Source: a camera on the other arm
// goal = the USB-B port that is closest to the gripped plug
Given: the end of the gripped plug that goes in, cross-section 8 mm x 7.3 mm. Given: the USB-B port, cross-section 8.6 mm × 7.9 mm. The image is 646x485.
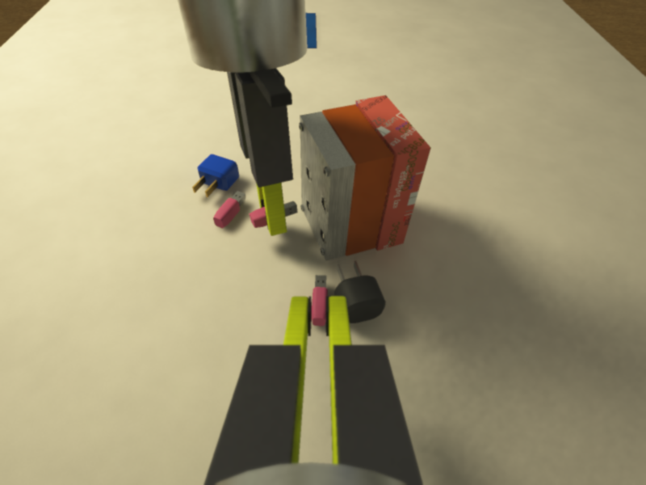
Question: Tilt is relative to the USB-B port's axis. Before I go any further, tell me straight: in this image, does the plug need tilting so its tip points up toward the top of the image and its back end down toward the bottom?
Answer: No

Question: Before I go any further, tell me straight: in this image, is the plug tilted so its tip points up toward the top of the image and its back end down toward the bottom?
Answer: Yes

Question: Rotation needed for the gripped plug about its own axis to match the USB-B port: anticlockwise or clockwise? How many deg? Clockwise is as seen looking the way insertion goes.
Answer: Unclear from this view: somewhere between 47° clockwise and 2° clockwise. I'd look again from closer, or from another side.

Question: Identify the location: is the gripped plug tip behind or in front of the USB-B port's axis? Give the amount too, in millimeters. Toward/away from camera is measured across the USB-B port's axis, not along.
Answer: Hard to tell from this view: somewhere between 8 mm in front and 7 mm behind. I'd look again from closer, or from another side.
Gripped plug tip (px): (295, 206)
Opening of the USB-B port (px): (308, 205)
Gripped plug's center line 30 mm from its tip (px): (259, 218)
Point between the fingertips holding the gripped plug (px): (273, 221)
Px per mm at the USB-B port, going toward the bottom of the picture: 1.3
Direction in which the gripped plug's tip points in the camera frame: [0.89, -0.34, 0.30]
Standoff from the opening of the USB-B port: 10 mm
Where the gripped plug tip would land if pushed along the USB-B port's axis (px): (308, 203)
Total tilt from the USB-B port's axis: 7°
